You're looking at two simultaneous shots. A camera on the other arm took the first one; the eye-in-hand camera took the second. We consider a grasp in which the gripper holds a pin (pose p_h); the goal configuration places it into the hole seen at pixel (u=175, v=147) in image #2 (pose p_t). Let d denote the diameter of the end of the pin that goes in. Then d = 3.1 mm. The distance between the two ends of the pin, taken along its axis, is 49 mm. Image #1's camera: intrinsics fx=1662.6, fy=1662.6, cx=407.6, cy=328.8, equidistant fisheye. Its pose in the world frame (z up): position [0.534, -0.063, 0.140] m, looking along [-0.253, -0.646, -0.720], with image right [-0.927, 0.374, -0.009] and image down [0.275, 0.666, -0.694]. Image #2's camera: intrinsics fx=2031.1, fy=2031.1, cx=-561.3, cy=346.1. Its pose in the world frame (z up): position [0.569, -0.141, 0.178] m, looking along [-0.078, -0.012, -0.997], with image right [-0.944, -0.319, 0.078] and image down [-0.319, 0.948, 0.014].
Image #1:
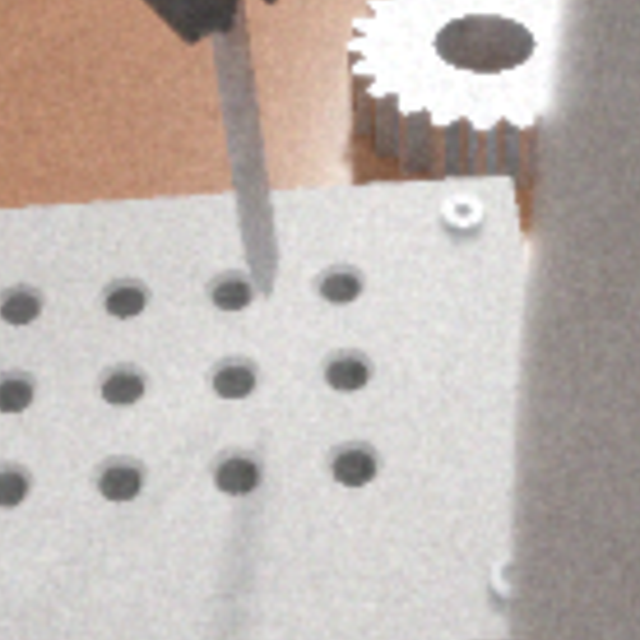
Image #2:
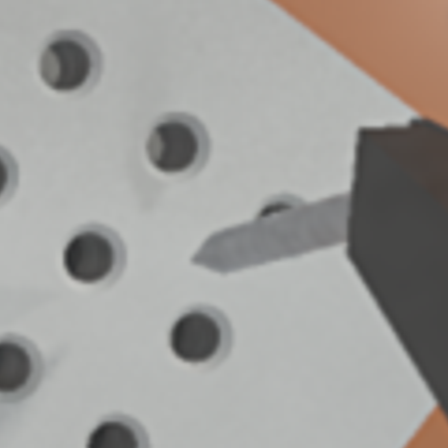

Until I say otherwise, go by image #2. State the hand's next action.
Swing the pin's back end 10.3° toward the bottom of the picture and 3.7° toward the viewer, pivoting on its tip. Shift the pin 8.3 mm toward the top of the picture and 0.9 mm away from the viewer. Then push it straight in.
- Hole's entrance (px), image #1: (231, 291)
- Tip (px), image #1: (268, 298)
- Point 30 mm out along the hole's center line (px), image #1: (202, 58)
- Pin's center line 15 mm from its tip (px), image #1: (248, 162)
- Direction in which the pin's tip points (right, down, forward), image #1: [0.06, 0.75, 0.65]
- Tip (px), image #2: (193, 260)
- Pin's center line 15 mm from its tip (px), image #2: (299, 230)
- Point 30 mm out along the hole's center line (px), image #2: (363, 143)
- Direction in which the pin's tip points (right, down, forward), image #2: [-0.09, 0.09, 0.99]
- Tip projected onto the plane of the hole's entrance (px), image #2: (155, 255)
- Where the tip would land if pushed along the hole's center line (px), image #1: (273, 349)
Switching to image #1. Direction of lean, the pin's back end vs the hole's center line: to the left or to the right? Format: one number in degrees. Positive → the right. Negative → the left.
-1.9
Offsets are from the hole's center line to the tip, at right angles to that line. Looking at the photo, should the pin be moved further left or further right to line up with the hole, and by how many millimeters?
Further left, 3.3 mm
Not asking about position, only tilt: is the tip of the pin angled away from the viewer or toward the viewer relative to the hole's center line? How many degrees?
10.8° toward
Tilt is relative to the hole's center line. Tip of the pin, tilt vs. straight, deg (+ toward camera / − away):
10.8°
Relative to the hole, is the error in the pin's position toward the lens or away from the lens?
Toward the lens
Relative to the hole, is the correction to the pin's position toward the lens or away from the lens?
Away from the lens
